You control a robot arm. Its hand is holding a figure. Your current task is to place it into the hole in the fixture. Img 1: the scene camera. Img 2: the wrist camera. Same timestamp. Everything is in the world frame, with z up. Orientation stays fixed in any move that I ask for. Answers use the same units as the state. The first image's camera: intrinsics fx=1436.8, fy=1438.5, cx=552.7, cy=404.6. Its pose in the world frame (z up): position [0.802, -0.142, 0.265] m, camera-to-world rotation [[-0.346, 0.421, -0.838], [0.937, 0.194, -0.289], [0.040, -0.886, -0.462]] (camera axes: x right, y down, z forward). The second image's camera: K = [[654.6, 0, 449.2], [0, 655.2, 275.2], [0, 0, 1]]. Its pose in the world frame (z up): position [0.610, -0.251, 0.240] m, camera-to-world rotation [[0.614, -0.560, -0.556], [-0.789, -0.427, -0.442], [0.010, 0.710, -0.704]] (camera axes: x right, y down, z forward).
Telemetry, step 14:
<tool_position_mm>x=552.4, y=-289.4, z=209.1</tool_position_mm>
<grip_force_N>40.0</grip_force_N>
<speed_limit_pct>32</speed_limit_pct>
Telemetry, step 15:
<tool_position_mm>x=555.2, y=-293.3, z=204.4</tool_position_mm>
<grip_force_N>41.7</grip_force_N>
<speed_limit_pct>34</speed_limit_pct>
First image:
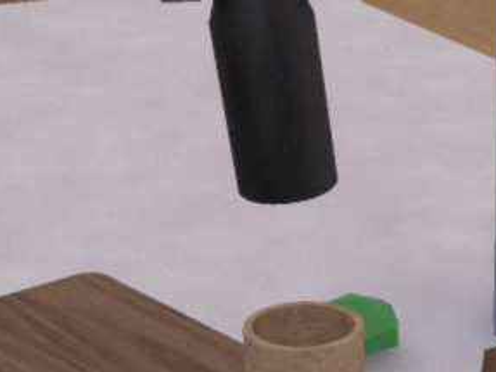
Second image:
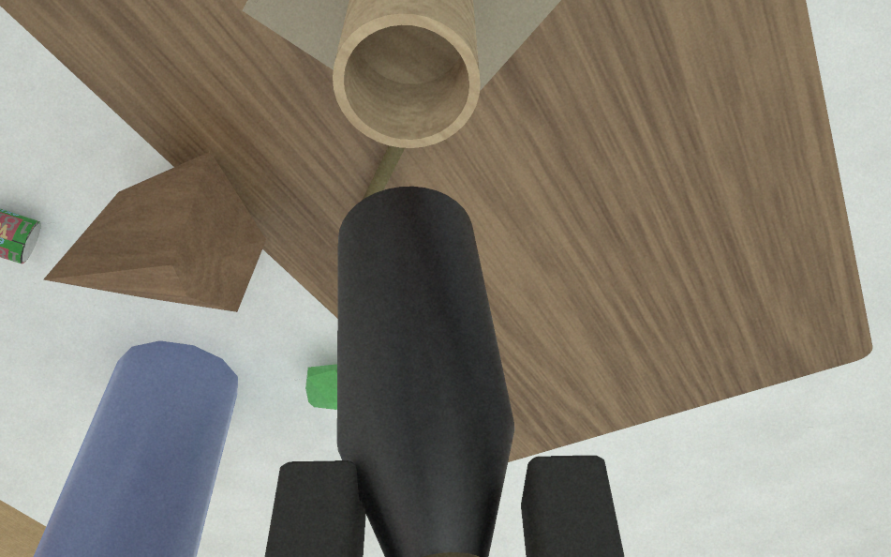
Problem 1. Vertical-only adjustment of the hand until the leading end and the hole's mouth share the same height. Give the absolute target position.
x=555.2, y=-293.3, z=177.9
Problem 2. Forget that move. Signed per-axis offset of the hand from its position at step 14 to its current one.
x=2.8, y=-3.9, z=-4.7
